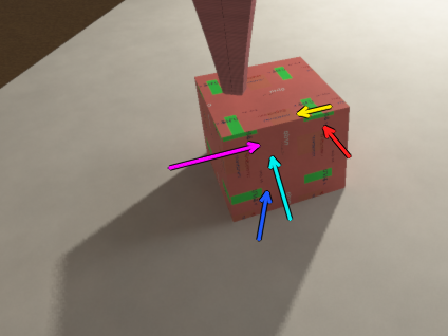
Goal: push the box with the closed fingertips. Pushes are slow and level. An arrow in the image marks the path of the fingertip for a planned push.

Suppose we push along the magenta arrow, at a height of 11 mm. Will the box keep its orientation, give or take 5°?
No.
